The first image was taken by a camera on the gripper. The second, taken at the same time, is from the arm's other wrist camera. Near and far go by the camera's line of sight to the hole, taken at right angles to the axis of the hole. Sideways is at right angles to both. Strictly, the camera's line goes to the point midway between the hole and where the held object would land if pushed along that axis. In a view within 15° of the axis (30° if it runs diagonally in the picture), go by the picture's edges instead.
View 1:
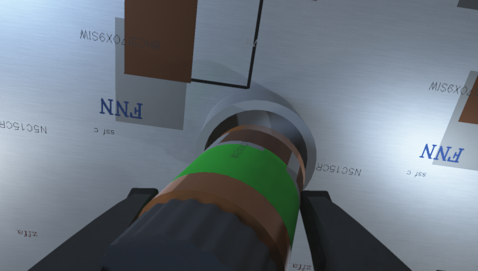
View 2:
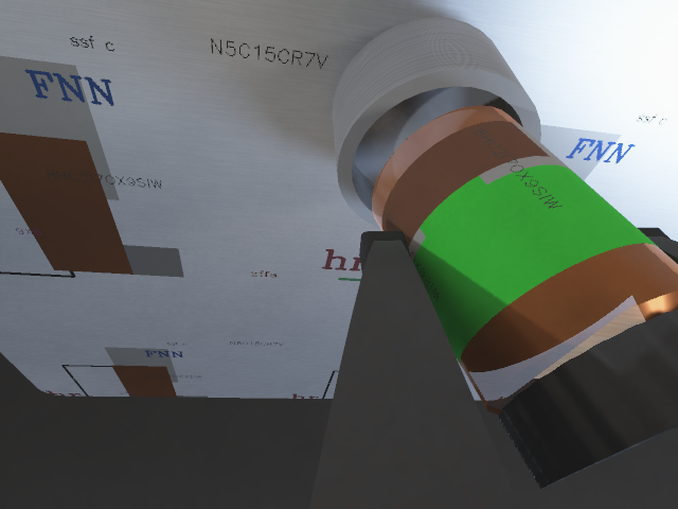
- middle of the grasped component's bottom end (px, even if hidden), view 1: (256, 169)
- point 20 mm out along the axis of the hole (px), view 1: (257, 182)
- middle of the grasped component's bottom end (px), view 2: (441, 175)
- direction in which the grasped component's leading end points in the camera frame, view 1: [0.30, -0.33, 0.89]
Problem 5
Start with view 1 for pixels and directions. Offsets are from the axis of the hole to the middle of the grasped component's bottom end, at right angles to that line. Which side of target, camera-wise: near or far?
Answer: Far.
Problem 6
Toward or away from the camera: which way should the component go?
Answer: Toward the camera
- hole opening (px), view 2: (435, 167)
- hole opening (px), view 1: (255, 160)
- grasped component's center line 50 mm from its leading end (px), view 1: (209, 252)
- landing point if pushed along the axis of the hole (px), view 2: (436, 162)
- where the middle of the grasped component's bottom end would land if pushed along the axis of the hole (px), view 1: (255, 163)
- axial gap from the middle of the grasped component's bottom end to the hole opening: 5.4 mm
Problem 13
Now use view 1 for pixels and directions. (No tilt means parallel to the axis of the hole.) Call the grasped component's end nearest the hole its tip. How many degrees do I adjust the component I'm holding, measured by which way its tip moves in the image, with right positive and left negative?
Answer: -17°
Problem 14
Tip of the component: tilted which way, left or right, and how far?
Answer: 17° to the right
